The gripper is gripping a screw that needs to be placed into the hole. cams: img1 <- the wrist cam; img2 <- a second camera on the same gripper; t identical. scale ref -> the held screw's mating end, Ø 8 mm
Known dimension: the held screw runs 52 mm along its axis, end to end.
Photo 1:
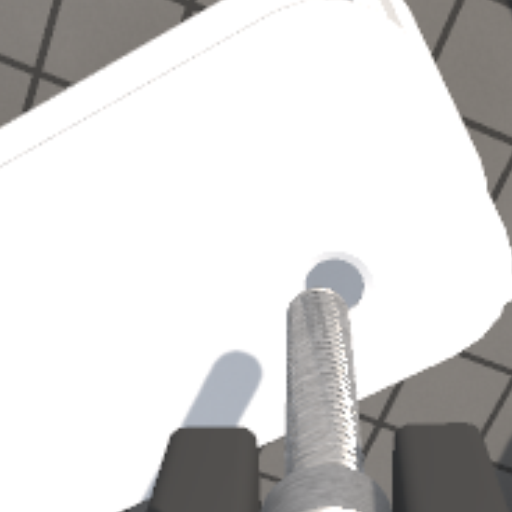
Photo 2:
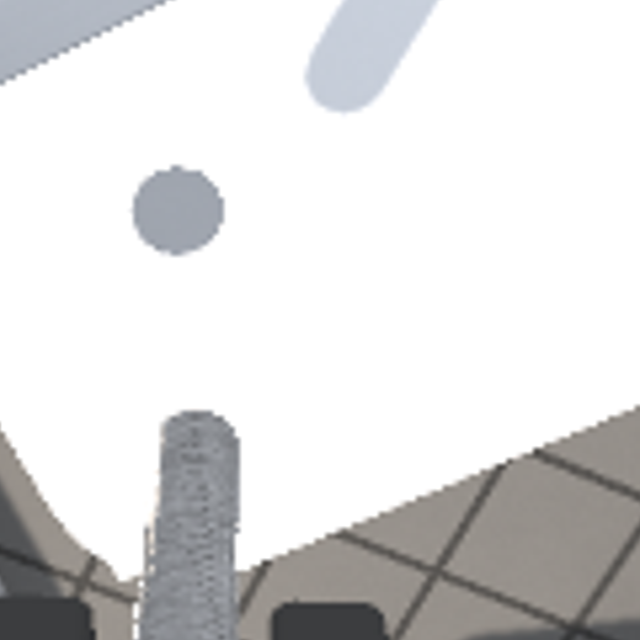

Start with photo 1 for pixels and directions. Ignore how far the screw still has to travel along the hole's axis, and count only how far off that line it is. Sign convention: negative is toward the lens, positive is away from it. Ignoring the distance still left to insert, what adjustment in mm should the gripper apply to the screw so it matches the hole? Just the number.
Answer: 9

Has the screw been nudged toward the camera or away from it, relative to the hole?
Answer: Toward it

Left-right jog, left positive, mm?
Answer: -2 mm

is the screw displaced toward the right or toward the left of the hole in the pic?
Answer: toward the left
